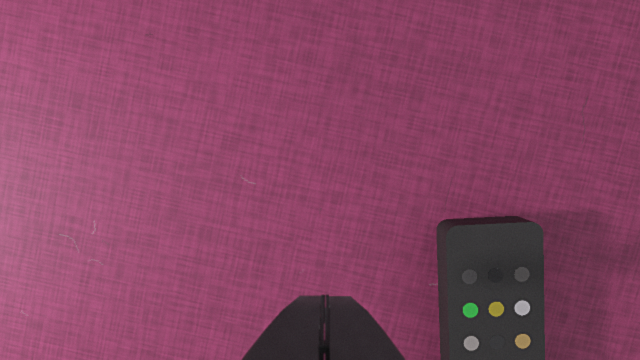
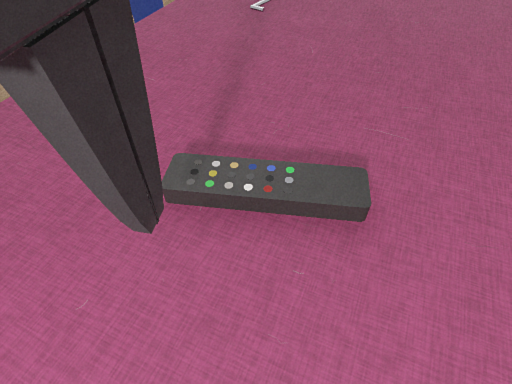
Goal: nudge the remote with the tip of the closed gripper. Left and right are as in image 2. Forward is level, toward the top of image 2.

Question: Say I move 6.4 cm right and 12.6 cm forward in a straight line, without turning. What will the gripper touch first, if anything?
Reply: Nothing
